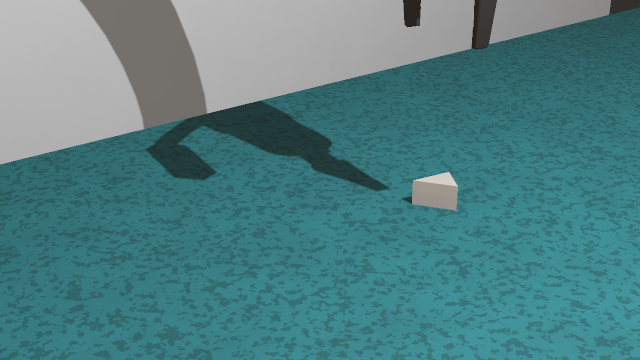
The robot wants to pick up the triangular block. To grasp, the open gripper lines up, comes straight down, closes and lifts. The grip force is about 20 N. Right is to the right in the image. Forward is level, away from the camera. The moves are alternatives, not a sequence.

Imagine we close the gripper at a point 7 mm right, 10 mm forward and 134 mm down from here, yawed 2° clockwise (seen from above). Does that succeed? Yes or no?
No

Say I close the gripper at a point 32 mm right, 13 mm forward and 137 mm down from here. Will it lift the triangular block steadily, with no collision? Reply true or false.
false

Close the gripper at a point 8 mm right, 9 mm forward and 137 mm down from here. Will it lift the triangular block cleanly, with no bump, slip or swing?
No.

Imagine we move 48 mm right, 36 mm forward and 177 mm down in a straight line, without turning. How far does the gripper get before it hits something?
About 176 mm

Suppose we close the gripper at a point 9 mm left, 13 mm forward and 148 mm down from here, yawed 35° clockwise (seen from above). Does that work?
Yes

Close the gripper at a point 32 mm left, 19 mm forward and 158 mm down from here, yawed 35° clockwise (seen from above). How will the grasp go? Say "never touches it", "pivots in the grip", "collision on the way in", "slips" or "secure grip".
never touches it

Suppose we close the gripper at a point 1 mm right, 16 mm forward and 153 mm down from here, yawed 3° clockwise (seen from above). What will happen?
It's held firmly, and lifts cleanly.
